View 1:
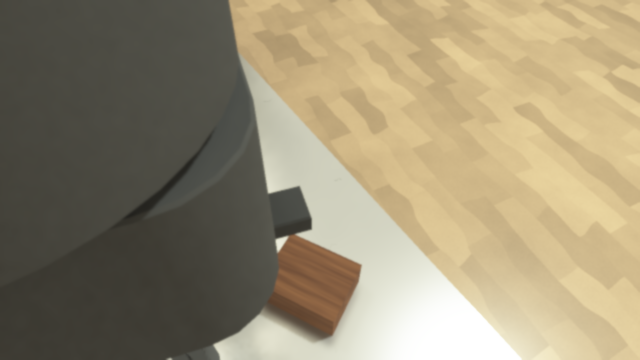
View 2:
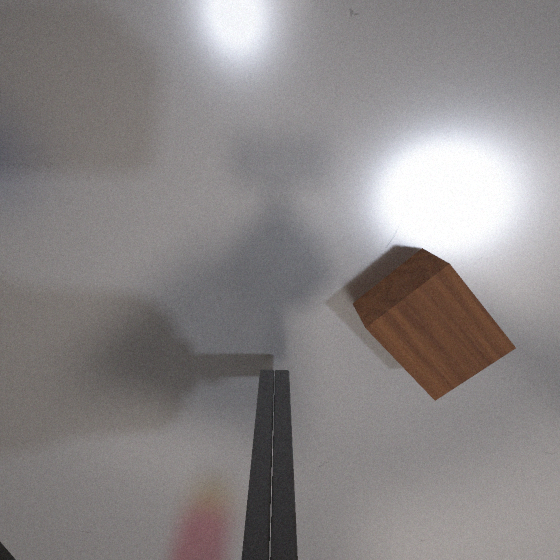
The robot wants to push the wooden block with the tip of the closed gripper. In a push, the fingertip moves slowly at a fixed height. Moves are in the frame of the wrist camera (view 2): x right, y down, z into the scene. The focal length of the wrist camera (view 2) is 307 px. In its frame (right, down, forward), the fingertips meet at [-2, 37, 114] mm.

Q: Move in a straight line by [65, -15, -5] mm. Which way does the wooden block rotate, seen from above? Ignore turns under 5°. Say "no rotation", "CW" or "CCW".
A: CCW
